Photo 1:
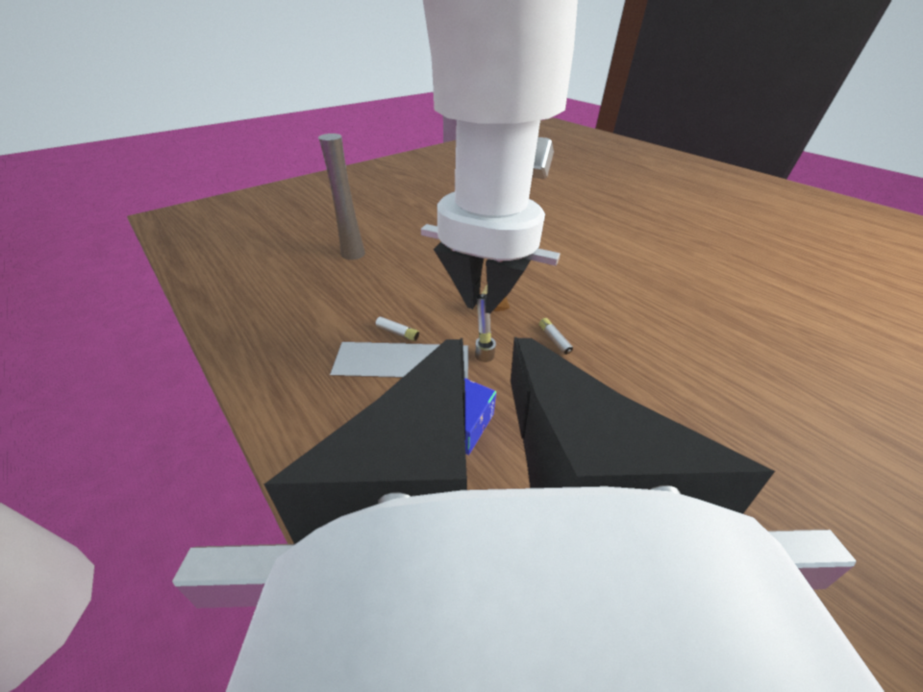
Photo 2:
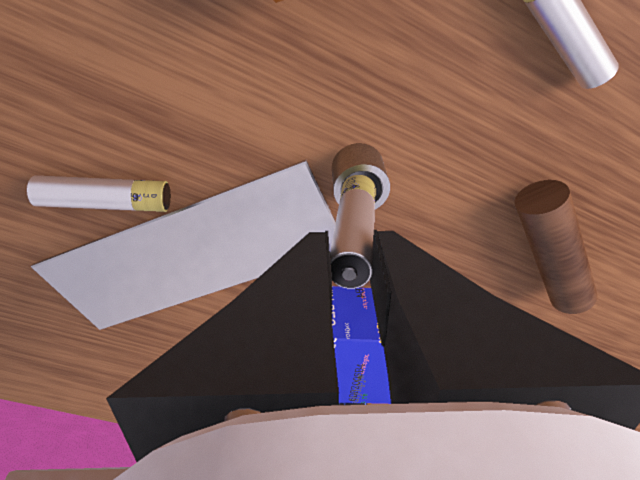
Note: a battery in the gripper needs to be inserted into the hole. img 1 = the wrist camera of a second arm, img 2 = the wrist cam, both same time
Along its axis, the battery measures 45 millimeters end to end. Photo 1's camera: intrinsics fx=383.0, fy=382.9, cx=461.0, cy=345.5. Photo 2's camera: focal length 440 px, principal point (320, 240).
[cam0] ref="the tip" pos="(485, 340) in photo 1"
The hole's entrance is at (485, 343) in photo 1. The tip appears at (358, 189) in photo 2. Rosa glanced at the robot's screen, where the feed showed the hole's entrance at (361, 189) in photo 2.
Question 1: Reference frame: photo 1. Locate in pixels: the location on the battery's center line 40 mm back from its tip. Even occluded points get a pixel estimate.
(483, 300)
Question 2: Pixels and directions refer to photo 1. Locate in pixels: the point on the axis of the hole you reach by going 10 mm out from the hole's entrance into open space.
(486, 334)
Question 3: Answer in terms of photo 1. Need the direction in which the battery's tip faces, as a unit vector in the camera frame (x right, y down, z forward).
[0.08, 0.82, 0.57]
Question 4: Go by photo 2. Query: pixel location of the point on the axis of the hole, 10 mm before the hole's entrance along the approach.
(365, 207)
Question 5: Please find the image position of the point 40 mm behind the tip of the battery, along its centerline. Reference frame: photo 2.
(350, 261)
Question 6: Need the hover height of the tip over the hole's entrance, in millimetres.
2.0 mm
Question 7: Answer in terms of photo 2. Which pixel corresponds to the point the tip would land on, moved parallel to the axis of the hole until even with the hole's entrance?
(358, 186)
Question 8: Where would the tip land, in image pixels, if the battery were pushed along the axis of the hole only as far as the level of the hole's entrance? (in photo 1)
(484, 341)
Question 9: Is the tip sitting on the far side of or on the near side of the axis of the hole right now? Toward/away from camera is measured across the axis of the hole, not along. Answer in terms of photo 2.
near side
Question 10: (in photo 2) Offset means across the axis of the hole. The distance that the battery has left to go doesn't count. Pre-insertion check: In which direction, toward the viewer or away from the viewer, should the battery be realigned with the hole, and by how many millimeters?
Away from the viewer, 1.6 mm
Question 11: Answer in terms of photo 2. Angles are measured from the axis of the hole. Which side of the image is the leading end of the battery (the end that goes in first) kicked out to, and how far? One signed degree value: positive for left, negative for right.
-7.0°
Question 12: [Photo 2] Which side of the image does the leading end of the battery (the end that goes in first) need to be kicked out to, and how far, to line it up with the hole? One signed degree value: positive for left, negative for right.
7.0°
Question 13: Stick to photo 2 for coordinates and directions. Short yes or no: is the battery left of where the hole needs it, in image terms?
Yes
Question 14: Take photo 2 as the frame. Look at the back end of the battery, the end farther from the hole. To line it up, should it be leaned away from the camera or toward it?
Away
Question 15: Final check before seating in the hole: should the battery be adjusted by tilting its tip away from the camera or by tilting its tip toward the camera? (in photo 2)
It should be adjusted by tilting its tip 7.3° toward the camera.
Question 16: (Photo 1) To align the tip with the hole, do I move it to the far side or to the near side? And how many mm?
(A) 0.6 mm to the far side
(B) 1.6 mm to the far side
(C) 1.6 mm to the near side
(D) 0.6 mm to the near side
C
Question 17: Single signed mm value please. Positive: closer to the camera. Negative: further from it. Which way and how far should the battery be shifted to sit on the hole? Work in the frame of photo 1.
1.6
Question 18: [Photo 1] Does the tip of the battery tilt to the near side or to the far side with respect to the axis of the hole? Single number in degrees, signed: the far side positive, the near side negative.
-8.0
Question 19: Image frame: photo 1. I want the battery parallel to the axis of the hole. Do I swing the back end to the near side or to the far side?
near side
